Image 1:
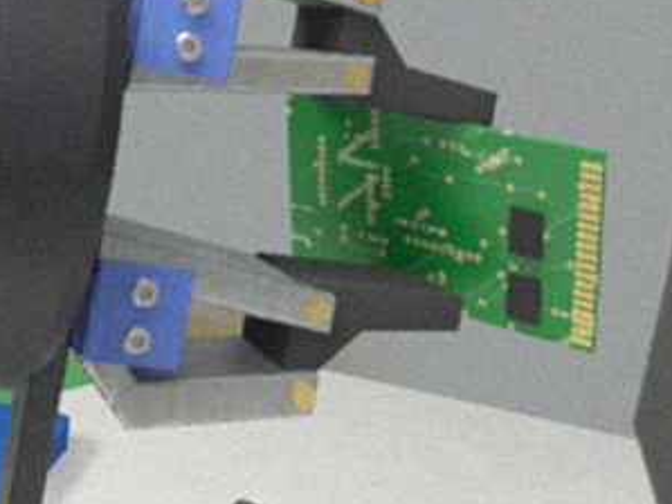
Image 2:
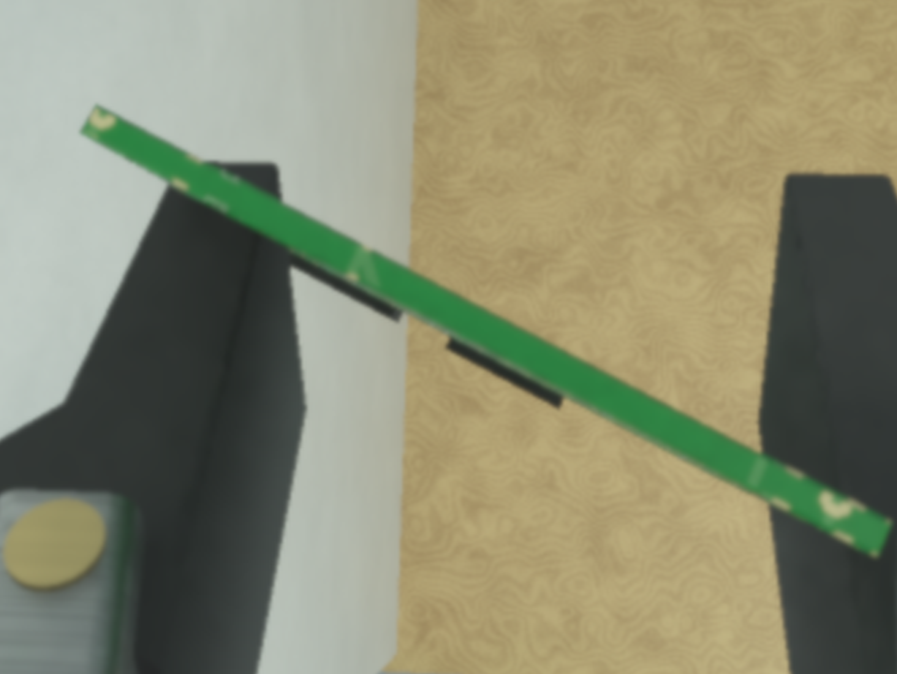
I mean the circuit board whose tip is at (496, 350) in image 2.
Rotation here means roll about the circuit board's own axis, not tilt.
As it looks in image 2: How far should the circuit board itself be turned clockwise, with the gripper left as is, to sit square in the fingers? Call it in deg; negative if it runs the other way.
-26
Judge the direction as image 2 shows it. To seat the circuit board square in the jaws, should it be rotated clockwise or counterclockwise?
Counterclockwise
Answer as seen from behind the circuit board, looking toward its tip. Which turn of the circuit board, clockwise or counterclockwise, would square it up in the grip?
Counterclockwise
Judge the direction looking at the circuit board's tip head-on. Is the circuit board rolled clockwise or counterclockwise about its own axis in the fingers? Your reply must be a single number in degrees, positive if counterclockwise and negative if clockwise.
26
